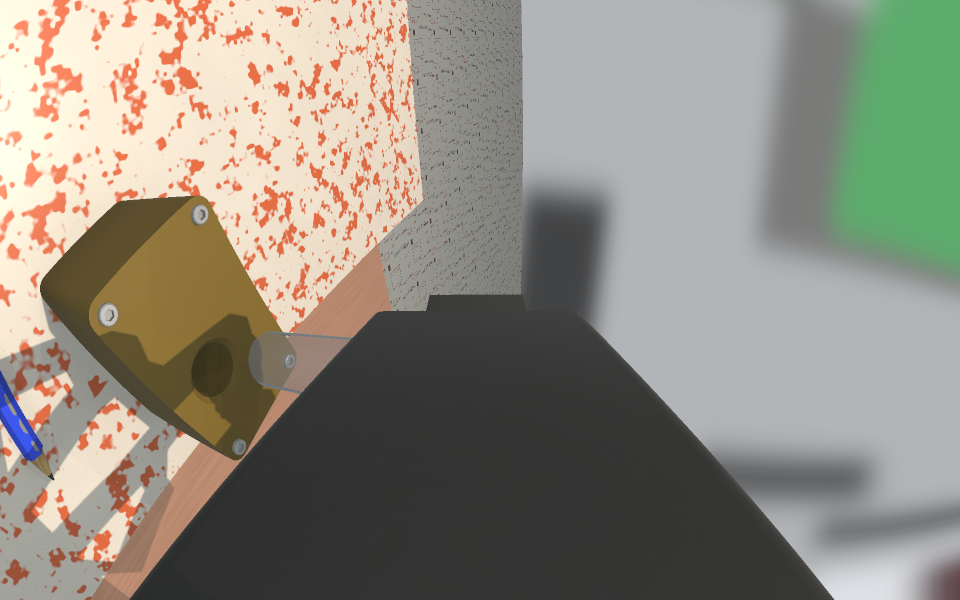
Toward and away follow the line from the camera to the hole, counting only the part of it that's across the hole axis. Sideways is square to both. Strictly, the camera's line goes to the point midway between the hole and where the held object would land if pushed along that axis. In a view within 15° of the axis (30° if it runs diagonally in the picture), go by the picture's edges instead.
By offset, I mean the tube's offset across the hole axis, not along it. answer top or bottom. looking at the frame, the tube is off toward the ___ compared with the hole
top
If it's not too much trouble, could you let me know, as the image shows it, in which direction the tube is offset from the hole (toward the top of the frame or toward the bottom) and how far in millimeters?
Toward the top of the frame, 9 mm
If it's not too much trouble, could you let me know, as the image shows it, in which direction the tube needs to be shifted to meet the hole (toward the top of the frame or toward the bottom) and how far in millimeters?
Toward the bottom of the frame, 9 mm
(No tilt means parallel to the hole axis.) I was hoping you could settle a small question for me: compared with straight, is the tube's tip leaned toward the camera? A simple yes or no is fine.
No
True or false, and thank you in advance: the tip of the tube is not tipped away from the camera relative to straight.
False
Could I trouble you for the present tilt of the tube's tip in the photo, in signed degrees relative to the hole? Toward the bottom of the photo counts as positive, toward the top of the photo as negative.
+4°
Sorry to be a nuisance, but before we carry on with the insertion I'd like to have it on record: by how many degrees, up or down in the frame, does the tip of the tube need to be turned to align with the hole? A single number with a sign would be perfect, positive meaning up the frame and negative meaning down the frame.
+4°
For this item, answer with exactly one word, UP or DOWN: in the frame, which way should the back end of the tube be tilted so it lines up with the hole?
DOWN
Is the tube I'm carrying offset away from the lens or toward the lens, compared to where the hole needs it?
It's offset away from the lens.
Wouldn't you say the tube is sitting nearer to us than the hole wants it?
No
